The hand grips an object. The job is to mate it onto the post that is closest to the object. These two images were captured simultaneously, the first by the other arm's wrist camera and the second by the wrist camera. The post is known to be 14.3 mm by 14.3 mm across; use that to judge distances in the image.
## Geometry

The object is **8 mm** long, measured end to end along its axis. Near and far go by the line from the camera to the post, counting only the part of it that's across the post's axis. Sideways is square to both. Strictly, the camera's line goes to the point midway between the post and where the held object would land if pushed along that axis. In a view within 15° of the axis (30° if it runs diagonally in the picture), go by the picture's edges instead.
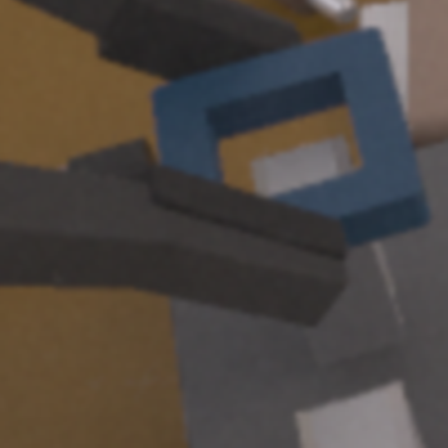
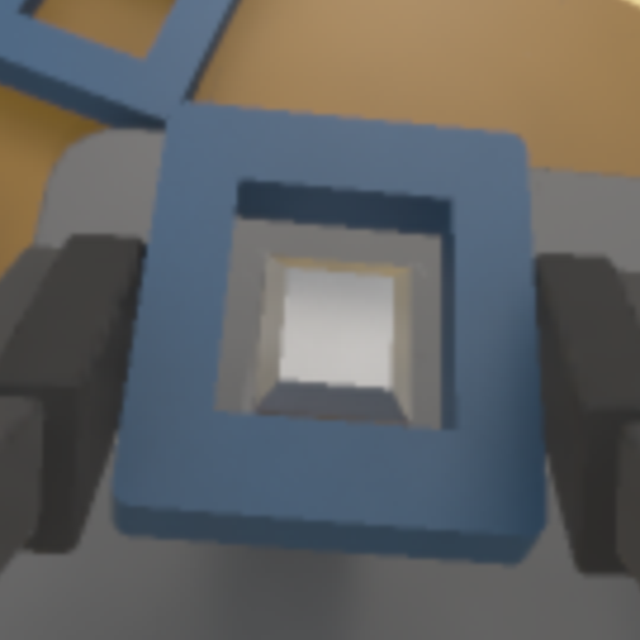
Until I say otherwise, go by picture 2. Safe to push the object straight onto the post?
Yes. It's lined up and straight, so push it straight on.
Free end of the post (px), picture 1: (301, 173)
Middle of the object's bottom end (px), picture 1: (294, 171)
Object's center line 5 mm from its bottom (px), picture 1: (286, 149)
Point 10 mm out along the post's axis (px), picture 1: (285, 129)
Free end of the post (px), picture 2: (338, 326)
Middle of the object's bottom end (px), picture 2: (332, 334)
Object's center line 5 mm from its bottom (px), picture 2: (338, 310)
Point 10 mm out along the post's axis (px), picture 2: (350, 277)
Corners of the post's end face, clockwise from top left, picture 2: (287, 267), (393, 276), (391, 388), (279, 379)
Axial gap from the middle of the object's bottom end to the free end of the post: 0.3 mm
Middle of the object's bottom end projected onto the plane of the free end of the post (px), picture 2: (331, 335)
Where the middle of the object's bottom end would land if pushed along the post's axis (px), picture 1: (295, 172)
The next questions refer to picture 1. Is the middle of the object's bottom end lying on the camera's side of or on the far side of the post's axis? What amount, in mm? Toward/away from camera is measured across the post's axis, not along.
Far side, 0.6 mm
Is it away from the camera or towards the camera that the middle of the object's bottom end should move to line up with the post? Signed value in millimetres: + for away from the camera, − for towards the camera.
-0.6
